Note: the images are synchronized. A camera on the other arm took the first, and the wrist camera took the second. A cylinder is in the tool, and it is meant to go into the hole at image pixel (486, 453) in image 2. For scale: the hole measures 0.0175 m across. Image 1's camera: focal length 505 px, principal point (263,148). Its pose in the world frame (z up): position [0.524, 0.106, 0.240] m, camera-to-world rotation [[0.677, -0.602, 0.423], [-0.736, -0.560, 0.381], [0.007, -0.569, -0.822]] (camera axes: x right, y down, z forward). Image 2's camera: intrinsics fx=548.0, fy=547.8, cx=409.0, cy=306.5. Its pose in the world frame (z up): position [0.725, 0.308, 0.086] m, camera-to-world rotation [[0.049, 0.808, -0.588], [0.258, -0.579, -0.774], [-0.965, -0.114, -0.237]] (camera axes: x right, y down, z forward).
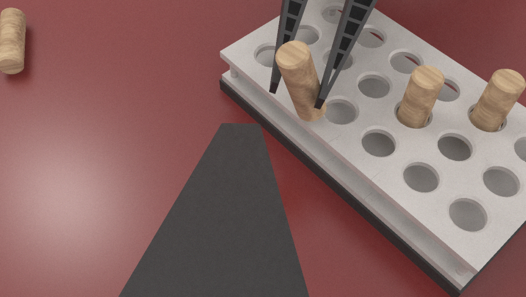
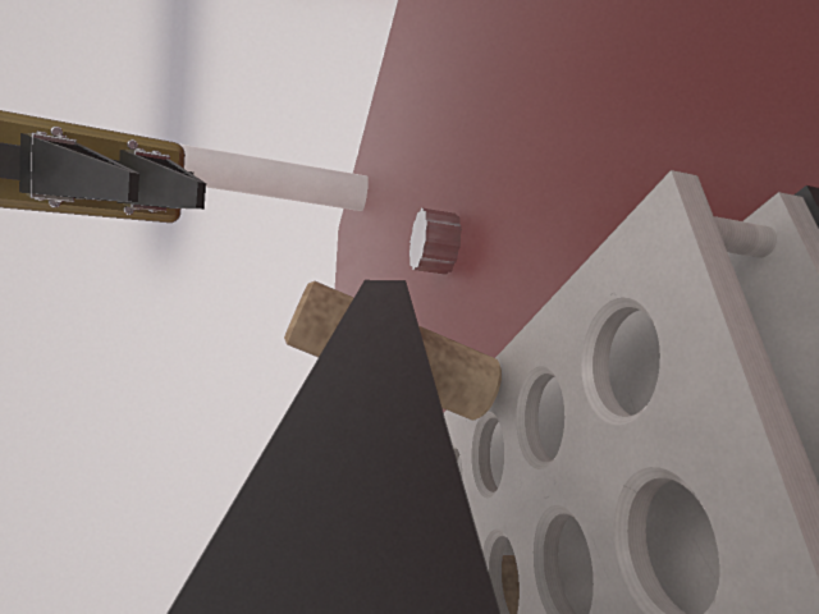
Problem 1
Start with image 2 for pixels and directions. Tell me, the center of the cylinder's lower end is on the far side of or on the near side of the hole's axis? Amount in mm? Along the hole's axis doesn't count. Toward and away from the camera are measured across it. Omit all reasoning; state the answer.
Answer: 4.1 mm to the near side
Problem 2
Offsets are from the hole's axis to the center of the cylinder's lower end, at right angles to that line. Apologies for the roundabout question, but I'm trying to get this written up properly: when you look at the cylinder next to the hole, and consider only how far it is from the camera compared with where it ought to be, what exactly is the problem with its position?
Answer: It's too close to the camera
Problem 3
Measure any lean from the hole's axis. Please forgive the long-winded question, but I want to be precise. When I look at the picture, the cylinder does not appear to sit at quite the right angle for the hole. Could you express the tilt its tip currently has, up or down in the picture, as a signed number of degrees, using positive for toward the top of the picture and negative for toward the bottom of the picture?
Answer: -17°
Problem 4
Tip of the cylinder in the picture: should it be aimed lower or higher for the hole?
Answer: higher
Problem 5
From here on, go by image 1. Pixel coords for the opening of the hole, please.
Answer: (340,109)
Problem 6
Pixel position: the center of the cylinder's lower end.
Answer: (311,109)
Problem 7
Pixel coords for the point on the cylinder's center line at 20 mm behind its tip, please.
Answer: (304,88)
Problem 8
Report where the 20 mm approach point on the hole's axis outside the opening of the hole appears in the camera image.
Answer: (345,84)
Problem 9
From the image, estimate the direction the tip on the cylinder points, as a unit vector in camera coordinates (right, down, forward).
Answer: [0.26, 0.45, 0.85]
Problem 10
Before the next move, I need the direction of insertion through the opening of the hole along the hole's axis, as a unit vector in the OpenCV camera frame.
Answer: [-0.01, 0.57, 0.82]
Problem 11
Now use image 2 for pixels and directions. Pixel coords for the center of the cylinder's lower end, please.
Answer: (487,390)
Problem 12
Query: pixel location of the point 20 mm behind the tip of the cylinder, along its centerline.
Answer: (411,359)
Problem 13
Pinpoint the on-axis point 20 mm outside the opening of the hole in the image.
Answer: (406,449)
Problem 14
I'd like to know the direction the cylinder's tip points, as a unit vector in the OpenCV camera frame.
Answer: [0.90, 0.39, 0.16]
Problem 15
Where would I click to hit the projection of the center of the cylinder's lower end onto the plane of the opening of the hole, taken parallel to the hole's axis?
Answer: (495,391)
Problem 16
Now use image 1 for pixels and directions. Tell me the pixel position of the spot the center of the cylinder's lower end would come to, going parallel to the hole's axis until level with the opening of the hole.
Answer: (311,112)
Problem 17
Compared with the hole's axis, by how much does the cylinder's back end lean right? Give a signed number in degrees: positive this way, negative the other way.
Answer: -14
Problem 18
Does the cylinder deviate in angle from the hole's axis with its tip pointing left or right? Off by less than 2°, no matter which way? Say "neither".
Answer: Right
